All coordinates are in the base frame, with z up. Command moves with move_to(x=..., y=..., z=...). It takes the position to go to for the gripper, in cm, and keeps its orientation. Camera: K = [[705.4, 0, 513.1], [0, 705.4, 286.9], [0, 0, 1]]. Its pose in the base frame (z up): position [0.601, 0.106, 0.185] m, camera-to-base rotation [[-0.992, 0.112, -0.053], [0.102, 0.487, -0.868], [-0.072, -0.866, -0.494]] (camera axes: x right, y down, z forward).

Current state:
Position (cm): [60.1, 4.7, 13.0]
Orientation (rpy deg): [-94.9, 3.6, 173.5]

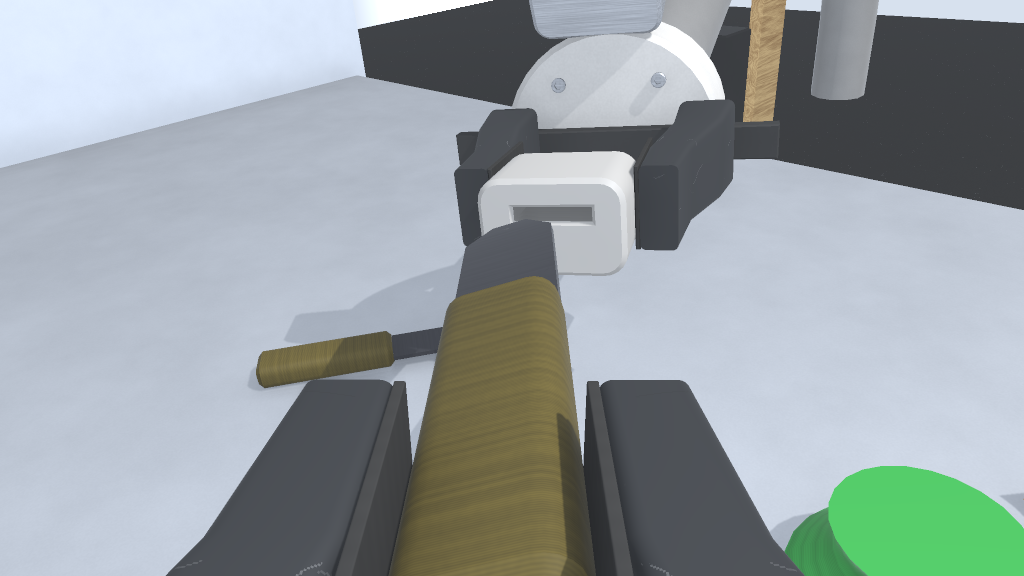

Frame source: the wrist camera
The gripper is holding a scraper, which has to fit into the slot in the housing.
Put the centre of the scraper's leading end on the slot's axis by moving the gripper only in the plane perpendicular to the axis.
move_to(x=59.8, y=4.9, z=12.5)
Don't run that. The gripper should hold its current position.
move_to(x=60.1, y=4.7, z=13.0)
